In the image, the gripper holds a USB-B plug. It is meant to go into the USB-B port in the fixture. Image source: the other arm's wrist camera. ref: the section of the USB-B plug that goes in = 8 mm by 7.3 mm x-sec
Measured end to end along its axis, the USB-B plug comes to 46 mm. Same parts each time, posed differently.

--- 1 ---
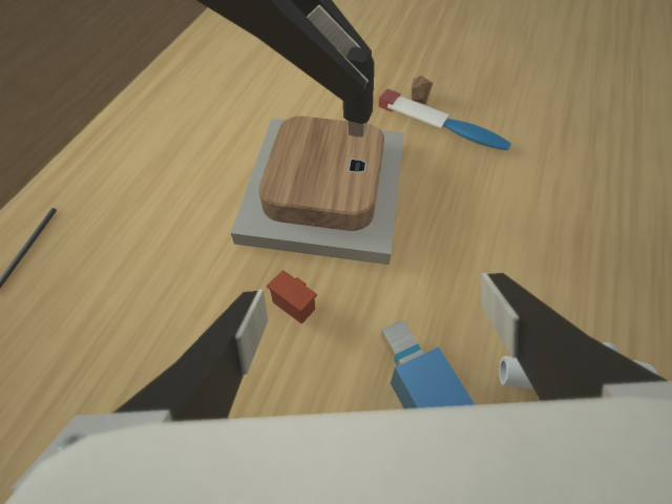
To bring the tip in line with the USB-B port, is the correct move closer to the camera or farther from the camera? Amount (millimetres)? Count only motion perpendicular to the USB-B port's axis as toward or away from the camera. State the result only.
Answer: Closer, 1.1 mm
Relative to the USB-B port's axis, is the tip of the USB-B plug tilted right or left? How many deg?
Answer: Right, 2°
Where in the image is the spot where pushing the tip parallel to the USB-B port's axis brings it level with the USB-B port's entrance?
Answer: (356, 164)

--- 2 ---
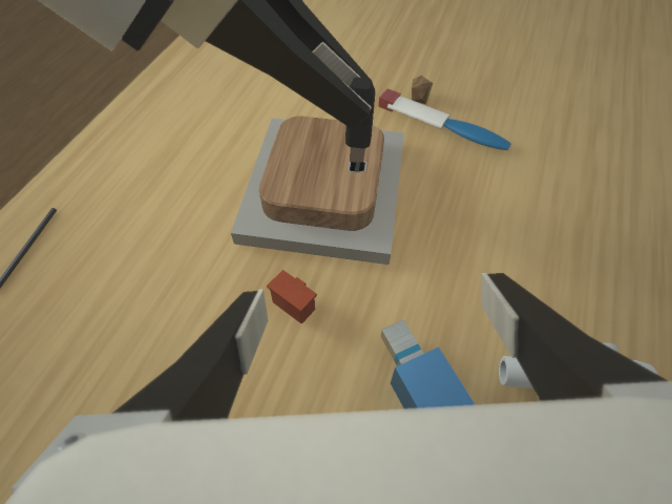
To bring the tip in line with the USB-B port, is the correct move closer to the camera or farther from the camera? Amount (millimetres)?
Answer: 0.0 mm
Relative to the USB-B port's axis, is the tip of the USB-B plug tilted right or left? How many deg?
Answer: 0°
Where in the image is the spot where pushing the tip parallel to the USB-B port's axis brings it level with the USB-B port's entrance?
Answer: (356, 165)

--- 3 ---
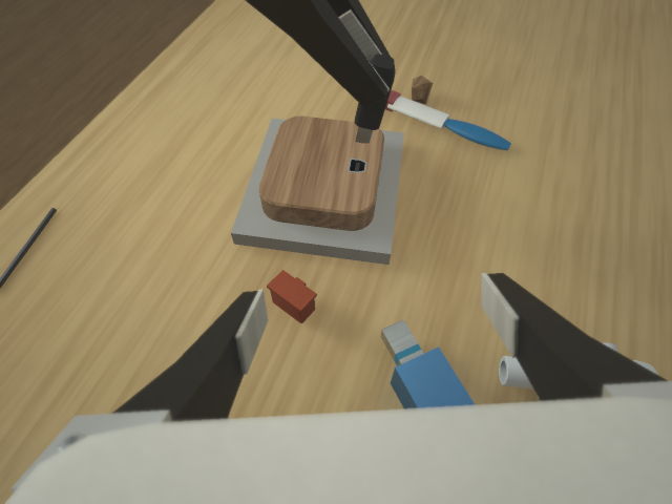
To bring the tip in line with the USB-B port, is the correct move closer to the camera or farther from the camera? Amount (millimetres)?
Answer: Farther, 0.1 mm
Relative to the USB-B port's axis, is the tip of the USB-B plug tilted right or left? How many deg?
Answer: Left, 8°
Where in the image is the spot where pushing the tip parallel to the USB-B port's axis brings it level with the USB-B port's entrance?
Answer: (360, 166)

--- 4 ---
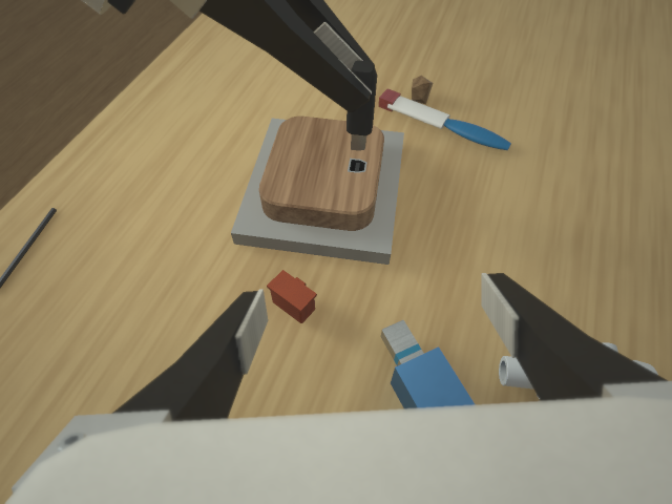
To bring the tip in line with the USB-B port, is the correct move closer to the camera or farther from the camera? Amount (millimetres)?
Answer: 0.0 mm
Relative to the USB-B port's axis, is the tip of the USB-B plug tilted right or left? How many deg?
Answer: 0°
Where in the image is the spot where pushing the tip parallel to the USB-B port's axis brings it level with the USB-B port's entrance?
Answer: (357, 165)

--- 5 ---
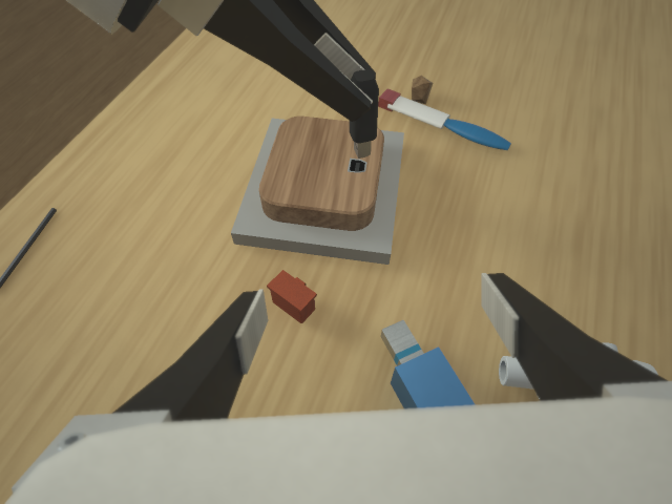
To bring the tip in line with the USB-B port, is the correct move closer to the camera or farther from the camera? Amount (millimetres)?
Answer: Closer, 1.4 mm
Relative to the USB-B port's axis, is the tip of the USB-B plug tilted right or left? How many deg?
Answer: Right, 2°
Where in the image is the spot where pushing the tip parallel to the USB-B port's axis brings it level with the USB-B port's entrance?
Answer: (361, 164)

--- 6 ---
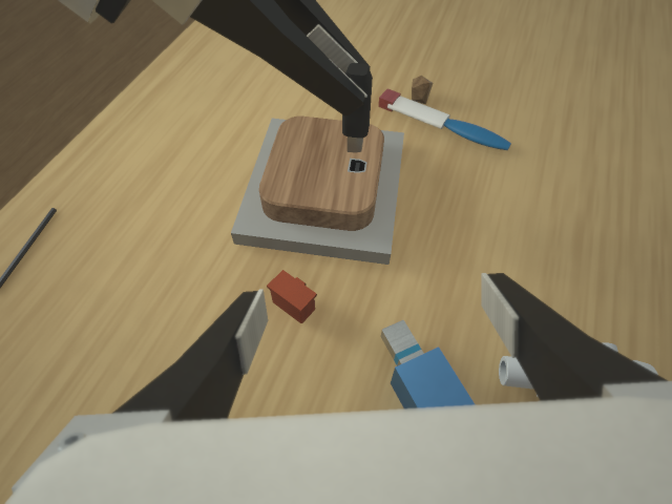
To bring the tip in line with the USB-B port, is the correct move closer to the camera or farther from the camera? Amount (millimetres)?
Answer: Farther, 2.3 mm
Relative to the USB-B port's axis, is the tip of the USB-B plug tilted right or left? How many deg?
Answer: Right, 1°
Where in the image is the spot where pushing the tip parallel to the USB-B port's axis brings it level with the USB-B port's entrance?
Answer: (354, 168)
